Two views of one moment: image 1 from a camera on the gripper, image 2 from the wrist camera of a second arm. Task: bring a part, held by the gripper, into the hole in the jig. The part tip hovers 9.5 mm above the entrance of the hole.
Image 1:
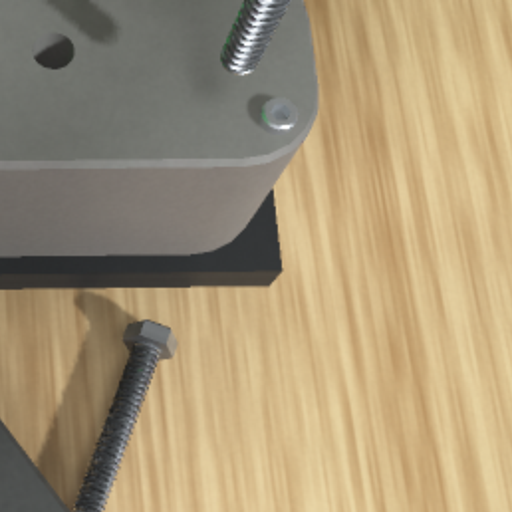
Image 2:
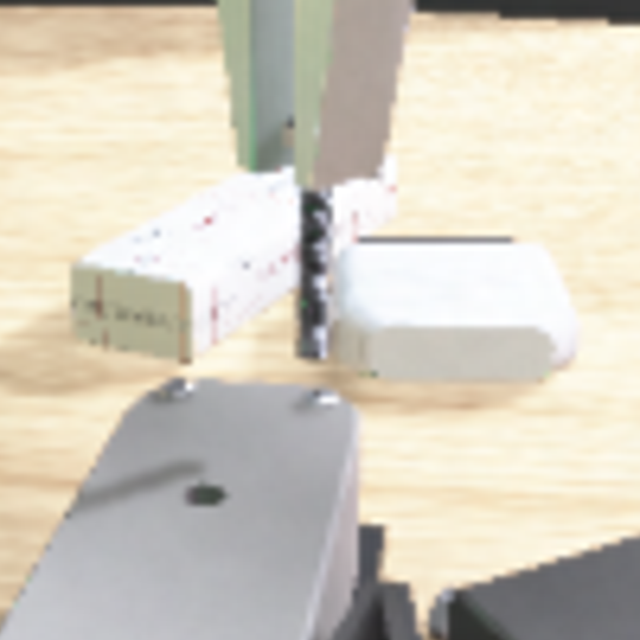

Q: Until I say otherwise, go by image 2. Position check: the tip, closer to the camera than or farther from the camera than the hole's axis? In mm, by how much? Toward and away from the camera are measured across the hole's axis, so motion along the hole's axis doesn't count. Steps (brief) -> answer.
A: Image 2: tip at x=312, y=355, hole at x=203, y=495
Image 1: tip at x=238, y=59, hole at x=53, y=50
Let g be the gap along the axis, d the offset away from image 2's camera, and s the offset to the right in image 2
s ≈ 12.1 mm
In image 2 it looks 15.5 mm out along the axis: 0.87 g + 0.49 d - 0.02 s = 15.5
In image 1 it looks 18.5 mm across the axis (right is positive): 0.94 d + 0.35 s = 18.5
Solving: g = 9.5 mm, d = 15.2 mm
Final answer: Farther, 15.2 mm
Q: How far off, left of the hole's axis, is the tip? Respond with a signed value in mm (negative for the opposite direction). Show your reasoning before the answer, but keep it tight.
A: Tip at x=312, y=355, hole at x=203, y=495
Gap along the axis ≈ 9.5 mm
Pushed straight in, it lands at x=312, y=430
Its miss has a component of 108.6 px right
Scale that way ≈ 9.01 px/mm
Offset = 108.6 / 9.01 = 12.1 mm
Final answer: -12.1
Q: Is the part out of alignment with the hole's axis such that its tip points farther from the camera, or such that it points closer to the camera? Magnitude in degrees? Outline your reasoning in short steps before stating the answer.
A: If it were straight, the part would be seen about 66° from end-on
It's seen about 66° from end-on
Its upper end leans 66 - 66 = 0°
Final answer: 0°
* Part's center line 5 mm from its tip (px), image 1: x=256, y=21
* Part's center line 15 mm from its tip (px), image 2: x=314, y=229
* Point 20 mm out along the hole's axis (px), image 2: x=199, y=321
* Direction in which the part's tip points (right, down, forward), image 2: [-0.01, 0.91, 0.42]
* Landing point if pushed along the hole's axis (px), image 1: x=209, y=120
